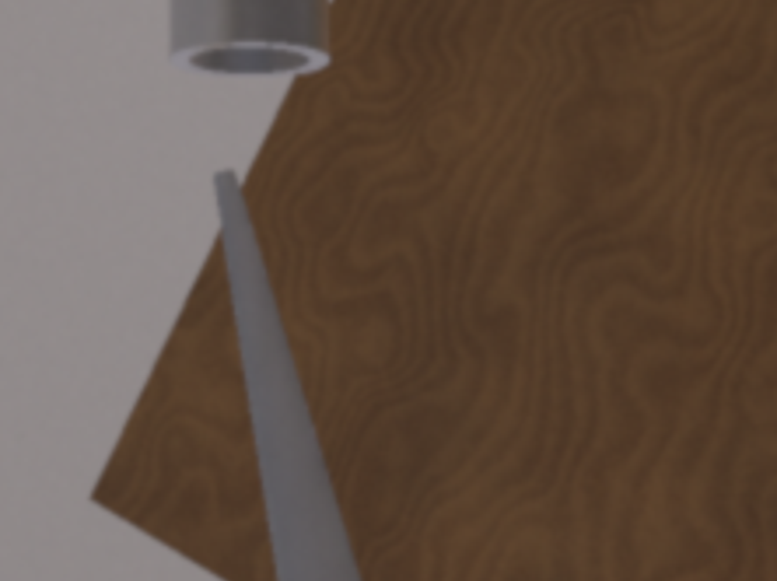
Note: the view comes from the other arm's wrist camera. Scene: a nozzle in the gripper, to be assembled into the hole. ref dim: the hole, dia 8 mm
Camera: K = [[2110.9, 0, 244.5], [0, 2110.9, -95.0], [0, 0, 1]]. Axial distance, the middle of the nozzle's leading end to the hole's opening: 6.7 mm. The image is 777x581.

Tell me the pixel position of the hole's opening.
(249, 60)
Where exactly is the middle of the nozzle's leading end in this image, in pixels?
(223, 173)
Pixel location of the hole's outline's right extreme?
(310, 60)
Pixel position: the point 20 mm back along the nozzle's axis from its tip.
(293, 473)
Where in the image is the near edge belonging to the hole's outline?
(249, 47)
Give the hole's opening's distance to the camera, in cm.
13.9 cm
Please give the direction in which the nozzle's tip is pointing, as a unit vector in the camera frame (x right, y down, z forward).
[-0.22, -0.90, 0.37]
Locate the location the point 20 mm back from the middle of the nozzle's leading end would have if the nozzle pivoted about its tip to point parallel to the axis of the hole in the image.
(222, 484)
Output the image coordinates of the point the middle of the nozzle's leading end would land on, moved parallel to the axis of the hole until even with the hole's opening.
(224, 74)
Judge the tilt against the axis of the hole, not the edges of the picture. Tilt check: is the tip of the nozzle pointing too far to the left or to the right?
left
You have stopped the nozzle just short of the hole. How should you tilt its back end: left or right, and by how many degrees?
Left, 13.0°
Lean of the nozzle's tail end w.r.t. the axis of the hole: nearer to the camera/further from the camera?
nearer
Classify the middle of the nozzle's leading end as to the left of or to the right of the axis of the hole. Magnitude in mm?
left, 1.7 mm
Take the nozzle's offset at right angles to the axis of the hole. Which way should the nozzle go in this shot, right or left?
It should go right.
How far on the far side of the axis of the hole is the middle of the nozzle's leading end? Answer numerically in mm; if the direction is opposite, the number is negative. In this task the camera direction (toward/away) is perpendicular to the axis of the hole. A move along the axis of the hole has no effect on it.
4.3
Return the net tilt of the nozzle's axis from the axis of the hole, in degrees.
14.1°
